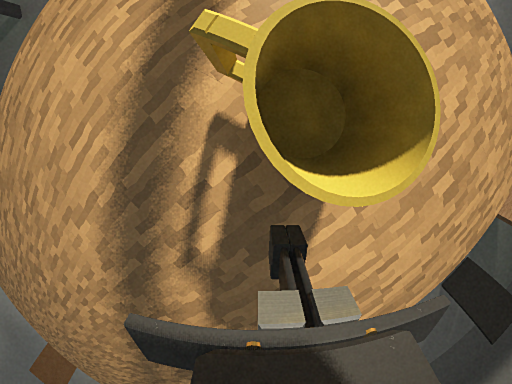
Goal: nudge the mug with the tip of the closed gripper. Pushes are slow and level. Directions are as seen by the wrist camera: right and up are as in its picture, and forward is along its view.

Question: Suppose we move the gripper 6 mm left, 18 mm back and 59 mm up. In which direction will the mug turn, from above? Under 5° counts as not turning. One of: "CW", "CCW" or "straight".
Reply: CW

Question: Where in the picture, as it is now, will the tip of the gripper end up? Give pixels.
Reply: (276, 133)

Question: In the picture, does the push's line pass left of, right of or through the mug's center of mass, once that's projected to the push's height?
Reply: Left of it

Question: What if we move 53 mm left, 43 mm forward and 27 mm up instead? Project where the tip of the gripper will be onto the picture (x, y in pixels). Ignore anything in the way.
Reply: (209, 195)
